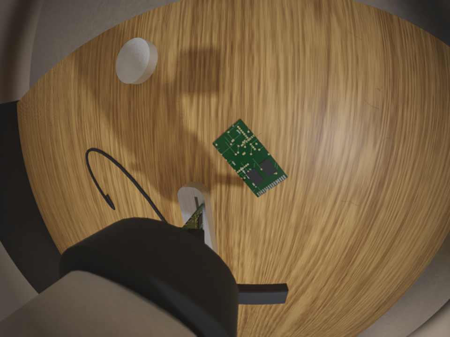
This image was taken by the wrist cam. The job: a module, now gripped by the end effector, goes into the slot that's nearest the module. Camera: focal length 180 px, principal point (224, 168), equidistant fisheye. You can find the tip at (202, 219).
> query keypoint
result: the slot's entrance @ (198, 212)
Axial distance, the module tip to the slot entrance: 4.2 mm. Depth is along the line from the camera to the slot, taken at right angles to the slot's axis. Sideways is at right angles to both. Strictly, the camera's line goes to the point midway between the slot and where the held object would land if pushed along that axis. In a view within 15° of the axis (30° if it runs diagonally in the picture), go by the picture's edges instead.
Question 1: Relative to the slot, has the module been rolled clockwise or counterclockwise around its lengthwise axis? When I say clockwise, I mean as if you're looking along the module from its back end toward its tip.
Clockwise
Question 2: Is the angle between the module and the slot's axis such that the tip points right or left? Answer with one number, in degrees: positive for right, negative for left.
-1
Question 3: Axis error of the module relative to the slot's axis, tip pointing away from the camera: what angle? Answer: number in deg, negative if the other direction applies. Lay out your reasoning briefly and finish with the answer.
Tip at (202, 219)
20 mm back along its center line: (197, 228)
If it were straight, that would be at (193, 232)
The difference has a component of 4.9 px closer to the camera
At about 0.8 px/mm, that's 4.9 / 0.8 = 6.1 mm
Its back end leans asin(6.1 / 20) = 18° that way, so its tip points farther from the camera
=> +18
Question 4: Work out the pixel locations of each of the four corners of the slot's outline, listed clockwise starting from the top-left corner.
(194, 196), (197, 196), (202, 227), (199, 226)
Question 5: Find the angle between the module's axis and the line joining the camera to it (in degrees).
24 degrees
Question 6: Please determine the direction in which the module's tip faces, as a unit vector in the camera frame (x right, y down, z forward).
[0.09, -0.08, 0.99]
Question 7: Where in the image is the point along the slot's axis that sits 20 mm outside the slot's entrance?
(189, 224)
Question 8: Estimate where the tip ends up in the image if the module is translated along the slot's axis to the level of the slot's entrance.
(204, 217)
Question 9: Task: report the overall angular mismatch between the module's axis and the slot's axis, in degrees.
18 degrees
